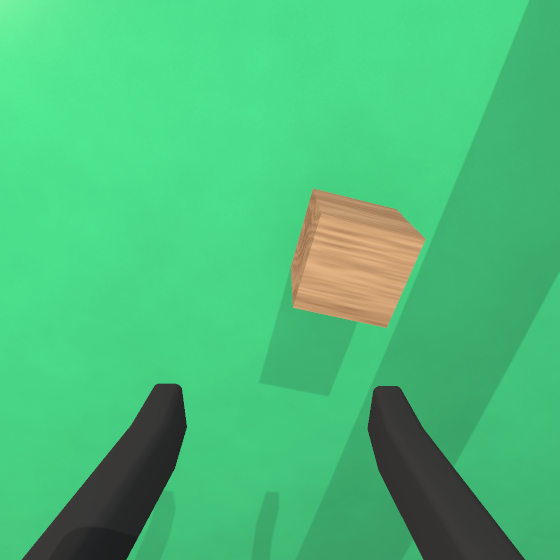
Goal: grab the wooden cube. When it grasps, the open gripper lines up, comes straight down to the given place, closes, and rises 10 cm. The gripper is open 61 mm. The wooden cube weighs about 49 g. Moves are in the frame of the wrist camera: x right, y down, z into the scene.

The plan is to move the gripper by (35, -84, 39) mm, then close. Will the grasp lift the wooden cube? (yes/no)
no
